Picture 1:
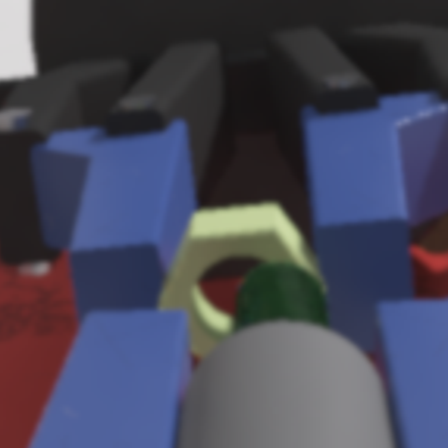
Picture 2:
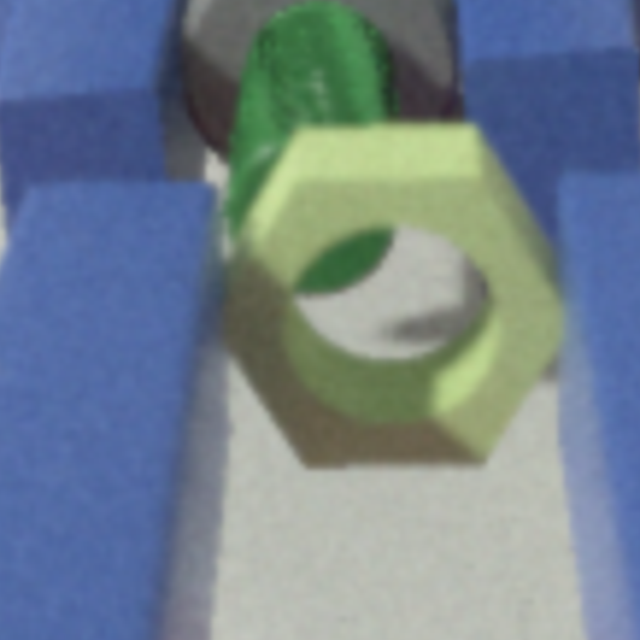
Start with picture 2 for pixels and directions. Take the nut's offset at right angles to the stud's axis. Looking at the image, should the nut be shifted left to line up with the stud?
Yes
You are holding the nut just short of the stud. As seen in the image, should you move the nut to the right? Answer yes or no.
No
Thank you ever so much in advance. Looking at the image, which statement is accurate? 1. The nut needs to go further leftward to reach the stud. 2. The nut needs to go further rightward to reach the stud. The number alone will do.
1
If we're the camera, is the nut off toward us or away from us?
away from us
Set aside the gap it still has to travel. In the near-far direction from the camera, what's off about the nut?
It's too far from the camera.
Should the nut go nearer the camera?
Yes
